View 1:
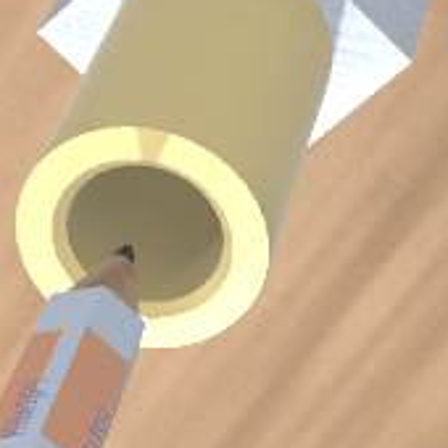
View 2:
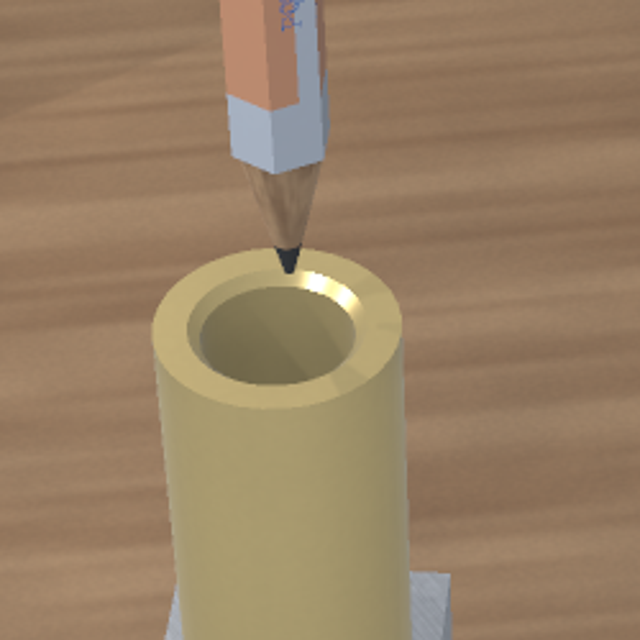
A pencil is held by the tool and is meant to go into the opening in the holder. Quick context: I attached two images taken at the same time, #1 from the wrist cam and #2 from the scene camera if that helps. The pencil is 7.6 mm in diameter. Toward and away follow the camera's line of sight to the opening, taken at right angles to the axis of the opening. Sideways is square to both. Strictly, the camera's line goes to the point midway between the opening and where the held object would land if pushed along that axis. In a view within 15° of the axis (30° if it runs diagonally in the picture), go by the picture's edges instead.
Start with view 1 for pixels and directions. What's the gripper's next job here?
It's lined up and straight, so push it straight in.
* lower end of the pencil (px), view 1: [127, 249]
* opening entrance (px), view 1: [142, 240]
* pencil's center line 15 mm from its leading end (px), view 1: [80, 358]
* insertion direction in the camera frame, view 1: [0.00, -0.51, 0.86]
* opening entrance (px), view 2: [277, 326]
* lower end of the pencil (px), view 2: [289, 271]
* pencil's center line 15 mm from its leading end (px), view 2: [278, 99]
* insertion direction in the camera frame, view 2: [0.02, 0.64, 0.77]
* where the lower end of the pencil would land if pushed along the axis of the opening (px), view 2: [292, 316]
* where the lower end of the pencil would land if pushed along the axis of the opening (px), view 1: [139, 221]
